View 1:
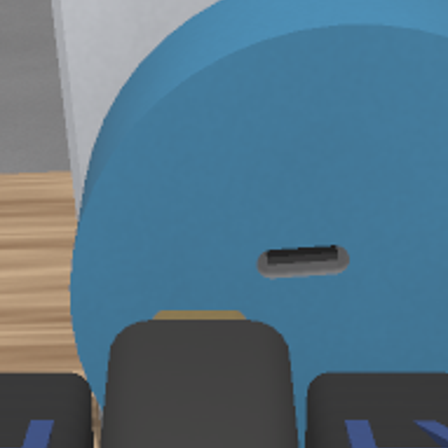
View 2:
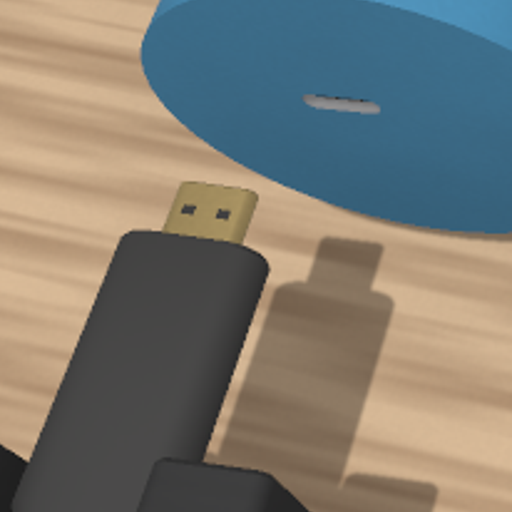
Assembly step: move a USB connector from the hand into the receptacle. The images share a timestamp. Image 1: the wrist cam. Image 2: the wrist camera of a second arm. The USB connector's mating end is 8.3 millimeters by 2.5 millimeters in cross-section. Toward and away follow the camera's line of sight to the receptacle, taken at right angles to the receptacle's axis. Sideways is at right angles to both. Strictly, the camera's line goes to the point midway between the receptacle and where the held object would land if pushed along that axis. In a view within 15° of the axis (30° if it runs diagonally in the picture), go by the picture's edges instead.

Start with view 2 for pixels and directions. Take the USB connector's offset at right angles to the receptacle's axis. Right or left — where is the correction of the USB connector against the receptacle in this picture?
Right

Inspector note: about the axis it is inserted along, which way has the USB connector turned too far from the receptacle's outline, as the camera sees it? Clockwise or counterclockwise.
clockwise

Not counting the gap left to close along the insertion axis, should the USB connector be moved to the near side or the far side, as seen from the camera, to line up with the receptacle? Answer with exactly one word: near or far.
near
